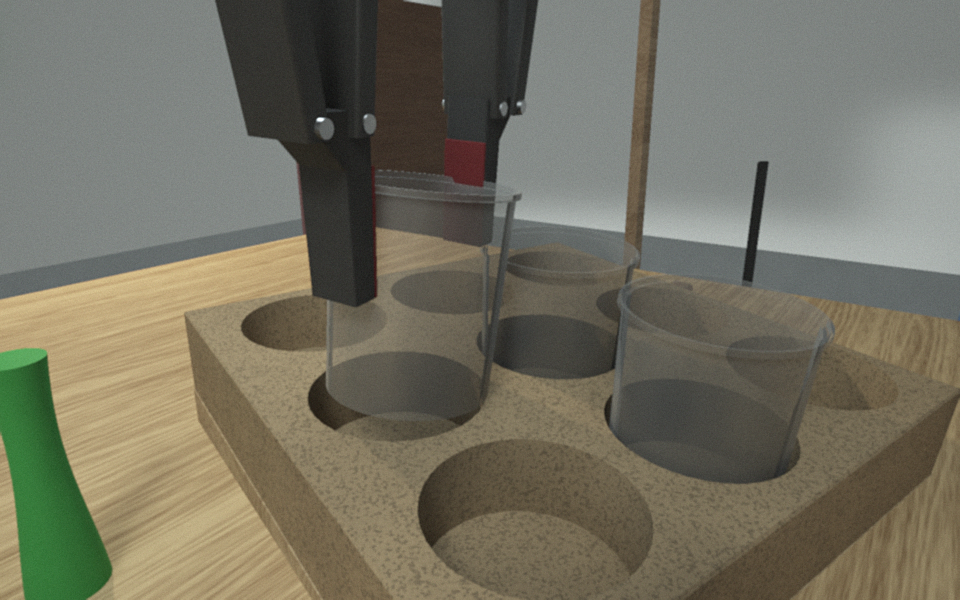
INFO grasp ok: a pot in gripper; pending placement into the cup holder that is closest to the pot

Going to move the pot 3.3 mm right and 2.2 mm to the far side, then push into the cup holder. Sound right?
No. That move goes the wrong way. Swing the pot's tail end 4.4° left and 5.8° to the near side, pivoting on its leading end. Move the pot 3.3 mm left and 2.2 mm to the far side. Then push it straight in.
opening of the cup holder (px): (398, 390)
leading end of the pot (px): (408, 384)
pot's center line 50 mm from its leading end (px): (420, 235)
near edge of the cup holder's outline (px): (397, 441)
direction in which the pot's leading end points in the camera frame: [-0.11, 0.96, 0.26]
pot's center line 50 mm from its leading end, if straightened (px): (407, 238)
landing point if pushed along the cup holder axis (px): (408, 393)
